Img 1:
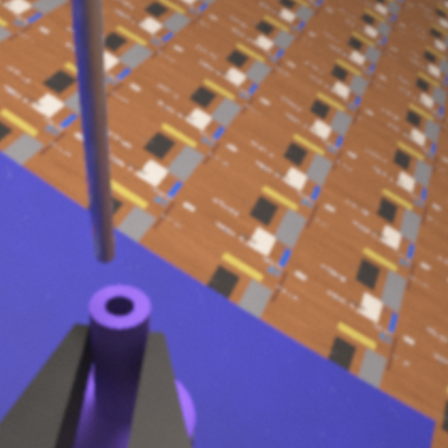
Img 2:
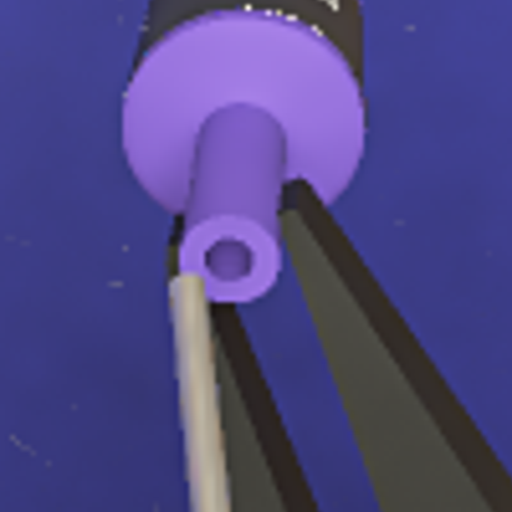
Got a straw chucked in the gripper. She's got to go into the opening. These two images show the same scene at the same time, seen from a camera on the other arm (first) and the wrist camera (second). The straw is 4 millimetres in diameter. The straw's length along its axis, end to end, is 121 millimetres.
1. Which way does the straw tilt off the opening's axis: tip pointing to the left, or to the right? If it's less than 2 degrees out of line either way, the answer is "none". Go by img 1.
none
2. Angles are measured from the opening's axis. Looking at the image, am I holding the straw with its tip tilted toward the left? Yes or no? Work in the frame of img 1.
No
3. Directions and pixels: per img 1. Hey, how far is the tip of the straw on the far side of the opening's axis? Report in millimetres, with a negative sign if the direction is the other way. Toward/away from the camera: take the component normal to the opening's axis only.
4
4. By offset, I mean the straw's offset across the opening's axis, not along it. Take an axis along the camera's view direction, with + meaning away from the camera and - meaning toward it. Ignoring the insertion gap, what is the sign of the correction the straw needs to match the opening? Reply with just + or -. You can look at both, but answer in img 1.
-
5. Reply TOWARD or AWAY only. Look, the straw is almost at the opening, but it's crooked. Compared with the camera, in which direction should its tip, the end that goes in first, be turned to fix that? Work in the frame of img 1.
TOWARD
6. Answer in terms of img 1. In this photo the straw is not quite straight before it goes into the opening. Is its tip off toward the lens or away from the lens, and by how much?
Away from the lens, 19°
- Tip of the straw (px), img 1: (105, 254)
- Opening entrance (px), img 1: (119, 306)
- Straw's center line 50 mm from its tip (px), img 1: (91, 72)
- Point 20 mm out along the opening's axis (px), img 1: (118, 226)
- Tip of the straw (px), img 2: (187, 285)
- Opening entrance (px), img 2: (229, 260)
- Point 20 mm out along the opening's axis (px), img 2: (220, 351)
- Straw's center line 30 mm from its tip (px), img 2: (210, 501)
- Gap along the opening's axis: 10 mm
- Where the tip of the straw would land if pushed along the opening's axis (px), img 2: (192, 242)
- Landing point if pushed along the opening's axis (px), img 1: (106, 291)
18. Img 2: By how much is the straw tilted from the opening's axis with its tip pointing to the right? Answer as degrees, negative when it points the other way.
-10
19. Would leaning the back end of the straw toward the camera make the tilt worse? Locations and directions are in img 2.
No
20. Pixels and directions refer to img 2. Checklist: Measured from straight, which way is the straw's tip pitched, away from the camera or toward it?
The tip is pitched 16° toward the camera.
